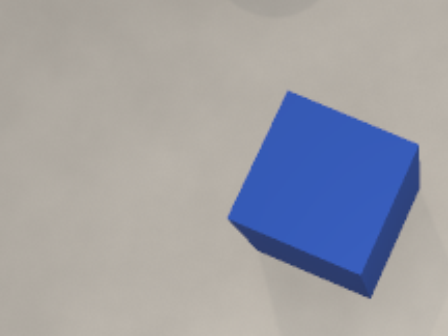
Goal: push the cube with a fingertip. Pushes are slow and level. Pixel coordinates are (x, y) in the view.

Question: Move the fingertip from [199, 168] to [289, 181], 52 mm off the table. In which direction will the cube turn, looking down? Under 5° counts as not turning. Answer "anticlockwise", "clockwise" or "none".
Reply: none
